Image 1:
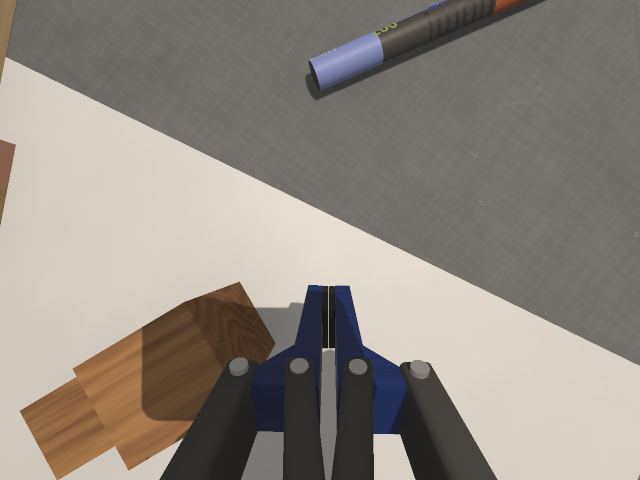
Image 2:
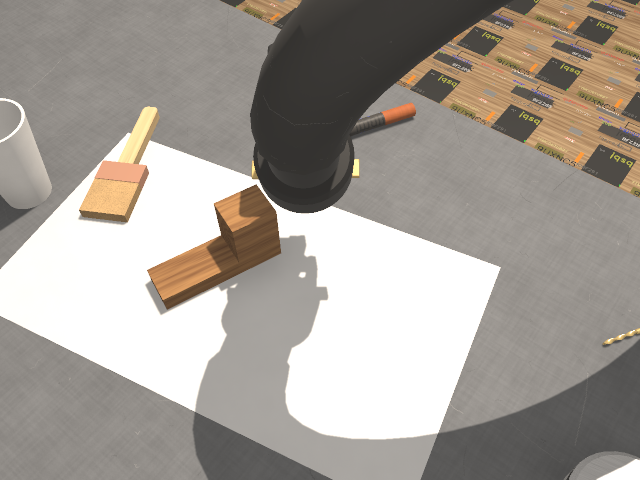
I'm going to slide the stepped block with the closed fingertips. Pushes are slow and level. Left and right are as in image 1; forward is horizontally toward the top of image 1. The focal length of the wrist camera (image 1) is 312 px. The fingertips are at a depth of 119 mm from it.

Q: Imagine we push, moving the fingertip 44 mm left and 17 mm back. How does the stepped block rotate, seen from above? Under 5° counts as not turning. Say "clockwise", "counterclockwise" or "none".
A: none

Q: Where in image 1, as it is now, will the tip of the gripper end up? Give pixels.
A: (212, 349)

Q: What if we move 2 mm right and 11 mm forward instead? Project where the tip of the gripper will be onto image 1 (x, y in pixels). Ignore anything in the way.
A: (334, 275)

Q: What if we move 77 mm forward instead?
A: (328, 103)

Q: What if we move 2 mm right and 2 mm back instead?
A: (334, 311)

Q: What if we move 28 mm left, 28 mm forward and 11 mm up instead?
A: (249, 228)

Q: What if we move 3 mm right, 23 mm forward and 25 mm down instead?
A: (335, 244)

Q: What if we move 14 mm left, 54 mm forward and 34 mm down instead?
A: (299, 182)

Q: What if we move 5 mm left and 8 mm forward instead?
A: (315, 282)

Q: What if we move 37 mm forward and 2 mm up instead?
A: (328, 206)
